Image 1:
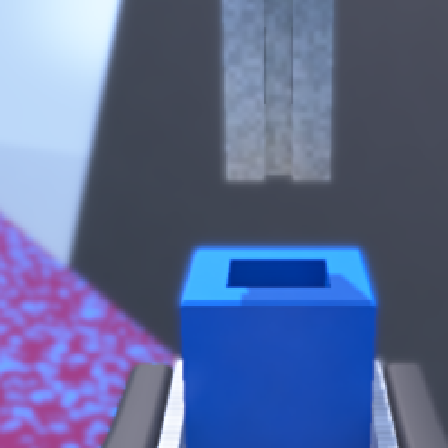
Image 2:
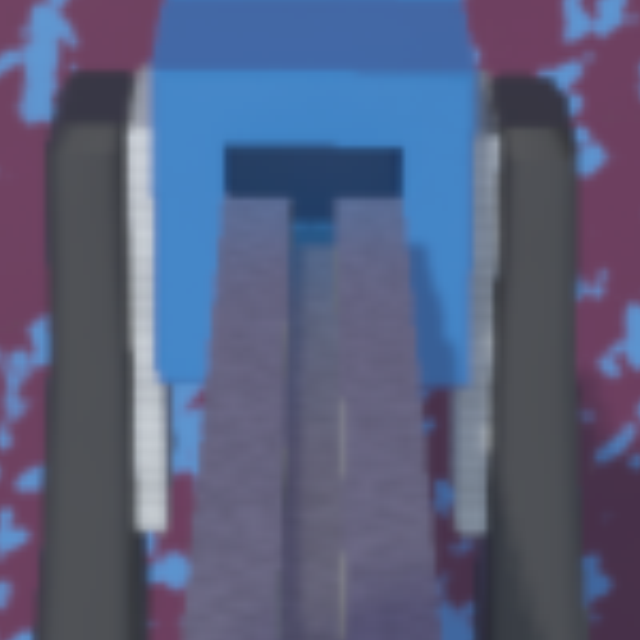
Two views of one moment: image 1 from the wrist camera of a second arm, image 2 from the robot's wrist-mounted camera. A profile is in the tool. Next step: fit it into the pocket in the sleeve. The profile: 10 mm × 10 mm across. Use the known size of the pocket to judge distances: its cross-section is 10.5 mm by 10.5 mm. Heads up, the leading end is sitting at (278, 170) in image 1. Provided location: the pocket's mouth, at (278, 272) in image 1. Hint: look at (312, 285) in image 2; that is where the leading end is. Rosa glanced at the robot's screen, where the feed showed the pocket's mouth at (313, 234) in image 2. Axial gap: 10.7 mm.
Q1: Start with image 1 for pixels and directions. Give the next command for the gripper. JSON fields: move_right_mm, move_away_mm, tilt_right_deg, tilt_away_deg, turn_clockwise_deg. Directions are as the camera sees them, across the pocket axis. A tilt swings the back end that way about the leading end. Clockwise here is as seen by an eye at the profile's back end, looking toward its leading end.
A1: {"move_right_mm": 0.0, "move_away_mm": 0.0, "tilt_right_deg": 0, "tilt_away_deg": 0, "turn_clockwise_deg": 0}
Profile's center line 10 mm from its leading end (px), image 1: (278, 67)
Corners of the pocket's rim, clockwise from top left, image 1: (230, 258), (326, 258), (330, 288), (225, 288)
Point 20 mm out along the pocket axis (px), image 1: (278, 74)
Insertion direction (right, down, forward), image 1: [0.00, 0.92, 0.39]
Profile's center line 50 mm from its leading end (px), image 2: (312, 613)
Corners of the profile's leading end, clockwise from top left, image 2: (222, 196), (403, 198), (400, 372), (224, 370)
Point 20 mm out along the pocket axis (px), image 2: (312, 334)
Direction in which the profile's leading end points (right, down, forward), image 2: [-0.03, -0.45, 0.89]
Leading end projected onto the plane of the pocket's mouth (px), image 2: (313, 234)
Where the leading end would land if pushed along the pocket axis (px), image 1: (278, 272)
